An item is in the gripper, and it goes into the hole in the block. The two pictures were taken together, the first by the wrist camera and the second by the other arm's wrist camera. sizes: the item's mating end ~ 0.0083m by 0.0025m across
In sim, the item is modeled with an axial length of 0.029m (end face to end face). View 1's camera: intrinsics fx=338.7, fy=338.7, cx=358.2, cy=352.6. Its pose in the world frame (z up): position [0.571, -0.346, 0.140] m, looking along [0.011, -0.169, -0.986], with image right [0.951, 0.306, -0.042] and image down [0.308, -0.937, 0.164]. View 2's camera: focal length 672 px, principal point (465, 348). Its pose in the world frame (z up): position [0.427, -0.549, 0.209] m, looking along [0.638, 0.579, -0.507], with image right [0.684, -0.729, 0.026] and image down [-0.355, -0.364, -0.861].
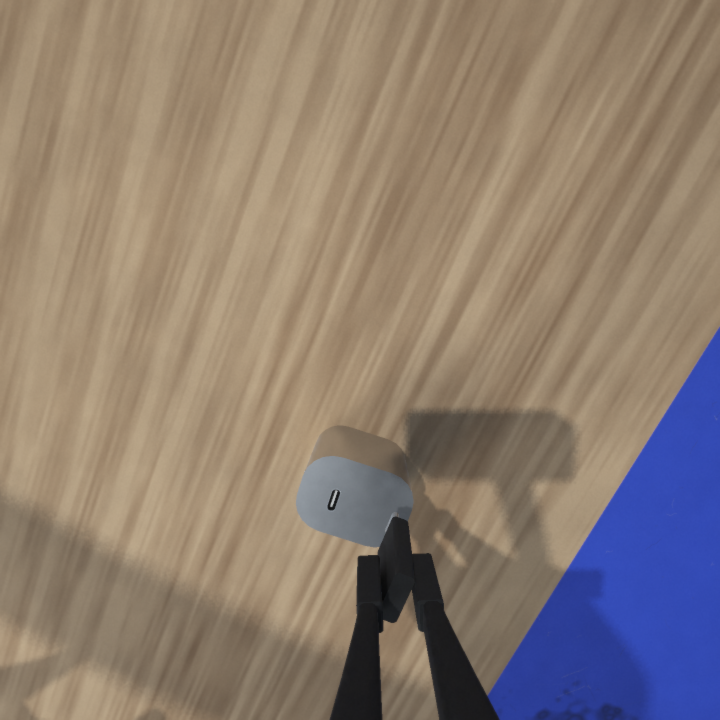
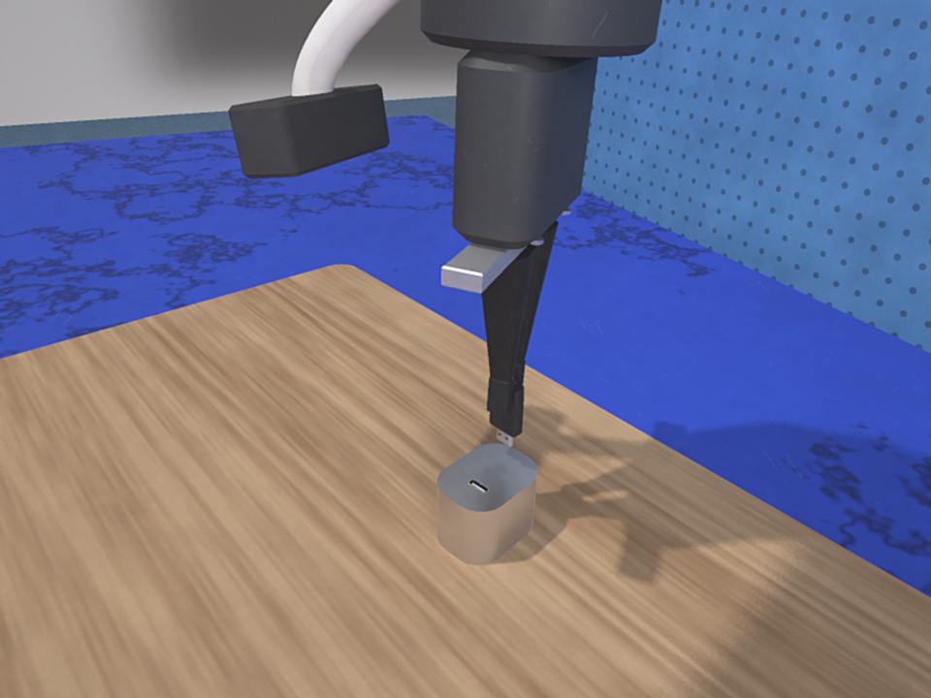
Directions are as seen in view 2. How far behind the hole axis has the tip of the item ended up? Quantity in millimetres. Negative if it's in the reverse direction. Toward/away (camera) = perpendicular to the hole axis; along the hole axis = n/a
18.4
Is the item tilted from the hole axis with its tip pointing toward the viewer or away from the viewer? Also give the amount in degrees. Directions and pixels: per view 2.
1° away
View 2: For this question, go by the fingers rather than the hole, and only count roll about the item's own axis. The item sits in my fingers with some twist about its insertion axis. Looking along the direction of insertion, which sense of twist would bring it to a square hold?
Counterclockwise
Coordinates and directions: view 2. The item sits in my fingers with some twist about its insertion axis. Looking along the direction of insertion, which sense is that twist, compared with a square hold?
Clockwise
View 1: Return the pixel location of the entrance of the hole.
(333, 500)
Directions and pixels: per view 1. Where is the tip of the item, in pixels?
(392, 522)
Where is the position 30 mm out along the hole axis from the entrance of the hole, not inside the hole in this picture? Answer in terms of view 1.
(320, 565)
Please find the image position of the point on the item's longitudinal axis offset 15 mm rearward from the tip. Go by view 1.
(393, 555)
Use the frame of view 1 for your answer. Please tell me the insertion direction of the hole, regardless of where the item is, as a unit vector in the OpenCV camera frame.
[0.04, -0.16, 0.99]
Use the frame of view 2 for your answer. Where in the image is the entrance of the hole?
(478, 486)
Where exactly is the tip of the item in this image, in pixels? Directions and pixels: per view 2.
(504, 441)
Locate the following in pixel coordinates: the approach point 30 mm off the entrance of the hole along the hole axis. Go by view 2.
(481, 424)
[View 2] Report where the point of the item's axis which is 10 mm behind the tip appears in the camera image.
(505, 422)
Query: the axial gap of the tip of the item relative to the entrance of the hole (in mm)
8.4
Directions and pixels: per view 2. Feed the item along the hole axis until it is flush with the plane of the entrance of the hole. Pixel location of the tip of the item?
(503, 457)
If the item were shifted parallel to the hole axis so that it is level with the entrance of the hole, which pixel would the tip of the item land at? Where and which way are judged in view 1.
(390, 506)
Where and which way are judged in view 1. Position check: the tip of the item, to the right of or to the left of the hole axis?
right
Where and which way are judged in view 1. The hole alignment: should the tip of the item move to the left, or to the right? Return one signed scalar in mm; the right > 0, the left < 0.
-20.6
